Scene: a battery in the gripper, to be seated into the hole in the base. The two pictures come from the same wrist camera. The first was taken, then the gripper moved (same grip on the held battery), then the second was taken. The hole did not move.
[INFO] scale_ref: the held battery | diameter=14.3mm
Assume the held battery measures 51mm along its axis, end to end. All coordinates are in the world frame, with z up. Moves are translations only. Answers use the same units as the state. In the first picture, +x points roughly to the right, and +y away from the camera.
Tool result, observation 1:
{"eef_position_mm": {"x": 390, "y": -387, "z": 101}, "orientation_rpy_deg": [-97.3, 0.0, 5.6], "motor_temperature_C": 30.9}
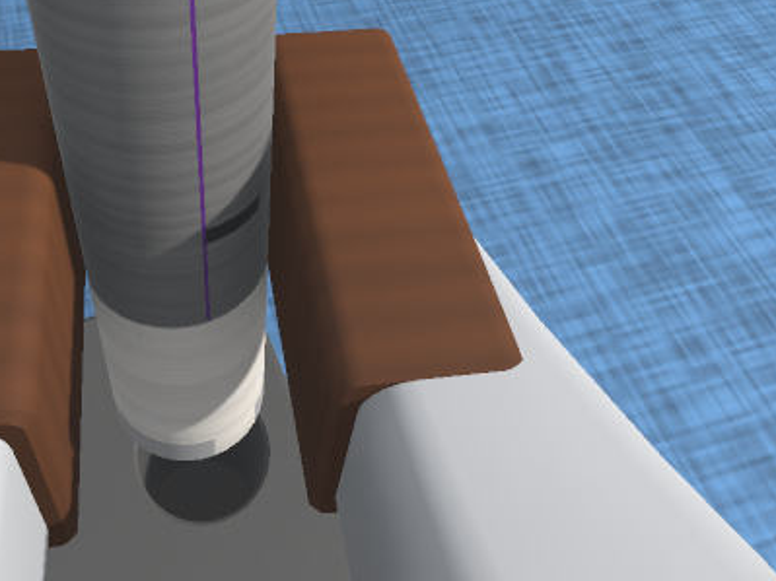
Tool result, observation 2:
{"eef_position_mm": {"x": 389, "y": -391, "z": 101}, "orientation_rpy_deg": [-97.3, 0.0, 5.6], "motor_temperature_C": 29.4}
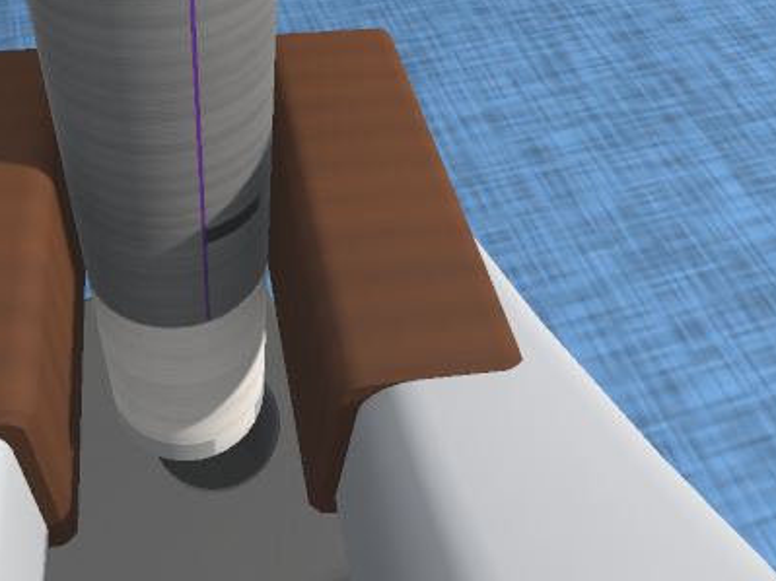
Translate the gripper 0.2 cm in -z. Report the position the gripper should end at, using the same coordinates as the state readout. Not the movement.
{"x": 389, "y": -391, "z": 99}
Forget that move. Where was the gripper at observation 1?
{"x": 390, "y": -387, "z": 101}
